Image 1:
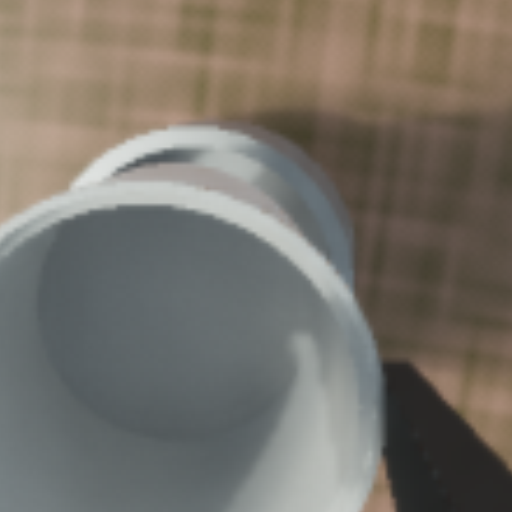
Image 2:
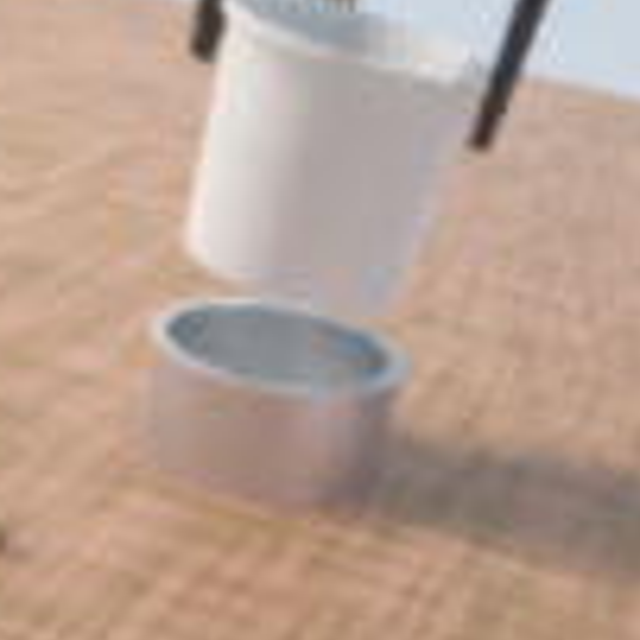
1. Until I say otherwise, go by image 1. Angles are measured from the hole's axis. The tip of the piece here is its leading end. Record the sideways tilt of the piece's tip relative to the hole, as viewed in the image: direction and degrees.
Left, 7°
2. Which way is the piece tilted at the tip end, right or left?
Left
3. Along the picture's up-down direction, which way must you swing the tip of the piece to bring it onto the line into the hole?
Downward
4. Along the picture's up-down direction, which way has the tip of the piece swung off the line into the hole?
Upward
